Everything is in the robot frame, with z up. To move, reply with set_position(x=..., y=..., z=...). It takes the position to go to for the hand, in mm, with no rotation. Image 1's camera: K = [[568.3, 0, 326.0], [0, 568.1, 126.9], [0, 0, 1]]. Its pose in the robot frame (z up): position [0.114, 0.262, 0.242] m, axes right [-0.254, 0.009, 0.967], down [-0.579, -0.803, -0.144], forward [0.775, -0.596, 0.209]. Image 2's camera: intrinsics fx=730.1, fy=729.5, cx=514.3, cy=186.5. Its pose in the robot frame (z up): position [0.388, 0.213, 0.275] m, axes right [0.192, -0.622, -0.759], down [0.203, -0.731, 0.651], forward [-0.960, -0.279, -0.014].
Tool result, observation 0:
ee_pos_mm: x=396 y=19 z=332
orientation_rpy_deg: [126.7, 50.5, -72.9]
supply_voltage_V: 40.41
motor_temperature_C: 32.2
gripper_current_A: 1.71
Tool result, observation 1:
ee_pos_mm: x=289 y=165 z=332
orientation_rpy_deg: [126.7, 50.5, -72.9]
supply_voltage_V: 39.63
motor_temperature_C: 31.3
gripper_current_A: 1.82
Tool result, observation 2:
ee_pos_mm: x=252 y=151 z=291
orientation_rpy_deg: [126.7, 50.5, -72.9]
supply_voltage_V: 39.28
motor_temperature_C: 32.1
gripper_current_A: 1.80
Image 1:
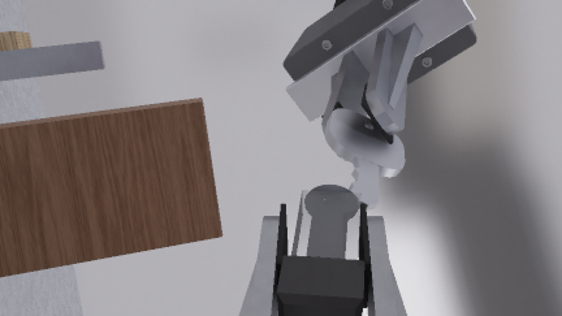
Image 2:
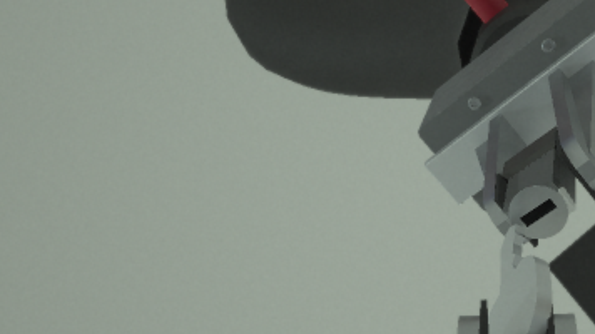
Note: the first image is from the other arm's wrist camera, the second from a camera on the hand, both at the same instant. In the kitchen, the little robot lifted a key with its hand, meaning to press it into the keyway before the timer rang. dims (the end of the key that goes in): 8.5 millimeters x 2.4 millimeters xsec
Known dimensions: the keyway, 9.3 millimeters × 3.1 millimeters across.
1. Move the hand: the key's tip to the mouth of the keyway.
set_position(x=254, y=151, z=283)
